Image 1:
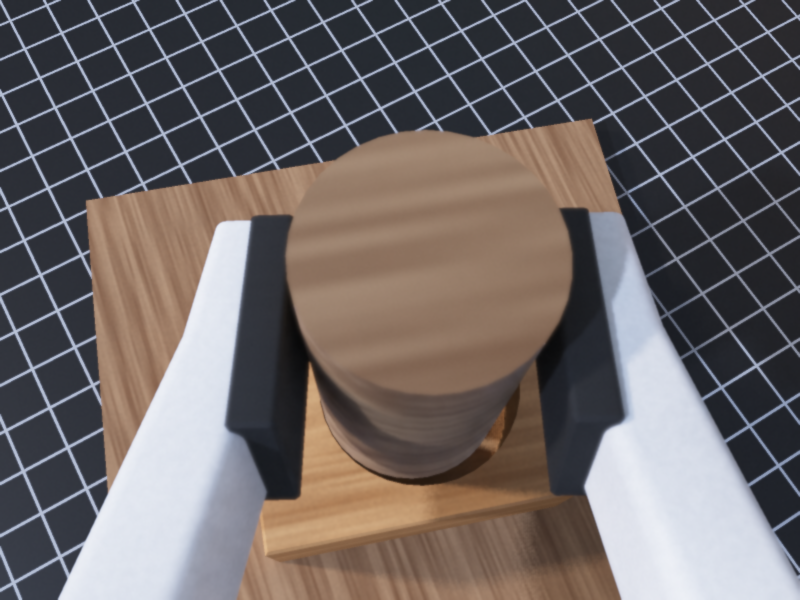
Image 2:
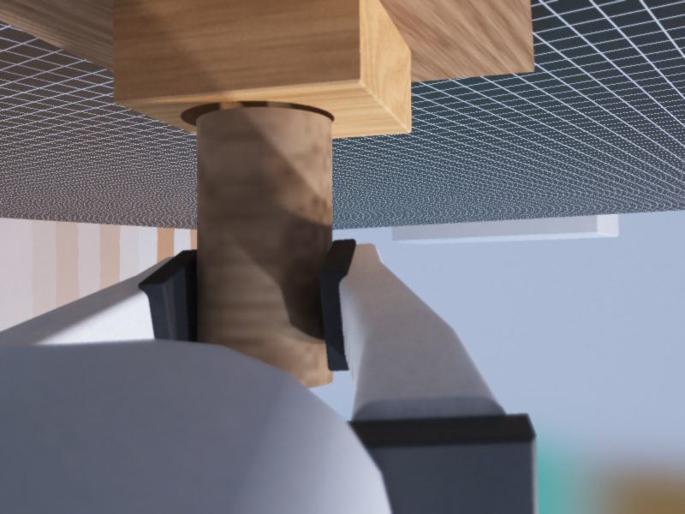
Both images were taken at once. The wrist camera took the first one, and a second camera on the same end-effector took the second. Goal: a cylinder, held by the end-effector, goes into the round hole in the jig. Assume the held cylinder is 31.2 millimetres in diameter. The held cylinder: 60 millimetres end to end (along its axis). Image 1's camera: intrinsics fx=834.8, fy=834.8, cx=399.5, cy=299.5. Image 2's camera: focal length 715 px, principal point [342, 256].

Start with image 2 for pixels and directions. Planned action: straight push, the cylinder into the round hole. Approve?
Yes. It's lined up and straight, so slide it straight in.

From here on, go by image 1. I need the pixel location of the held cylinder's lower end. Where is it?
[409, 388]

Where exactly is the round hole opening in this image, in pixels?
[419, 383]

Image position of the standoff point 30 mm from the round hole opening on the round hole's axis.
[428, 331]

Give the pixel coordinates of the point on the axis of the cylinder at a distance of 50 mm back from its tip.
[424, 287]

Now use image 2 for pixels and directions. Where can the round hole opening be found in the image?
[258, 119]

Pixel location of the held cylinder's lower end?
[265, 122]

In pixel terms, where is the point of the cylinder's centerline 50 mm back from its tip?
[265, 337]

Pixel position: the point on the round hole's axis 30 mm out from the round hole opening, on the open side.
[259, 246]

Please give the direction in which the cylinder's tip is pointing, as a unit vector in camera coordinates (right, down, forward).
[-0.01, -1.00, 0.02]

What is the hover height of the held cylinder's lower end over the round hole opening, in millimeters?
1 mm

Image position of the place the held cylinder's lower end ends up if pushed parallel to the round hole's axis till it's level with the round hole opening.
[264, 117]

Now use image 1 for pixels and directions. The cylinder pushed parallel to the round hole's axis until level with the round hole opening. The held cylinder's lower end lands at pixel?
[409, 390]

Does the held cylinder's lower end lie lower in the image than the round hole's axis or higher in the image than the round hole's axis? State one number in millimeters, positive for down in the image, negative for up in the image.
+1

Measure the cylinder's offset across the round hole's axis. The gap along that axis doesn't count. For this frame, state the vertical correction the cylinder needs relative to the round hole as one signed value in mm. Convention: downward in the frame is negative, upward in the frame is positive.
+1 mm

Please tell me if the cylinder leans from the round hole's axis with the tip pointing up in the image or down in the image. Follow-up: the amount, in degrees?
0°
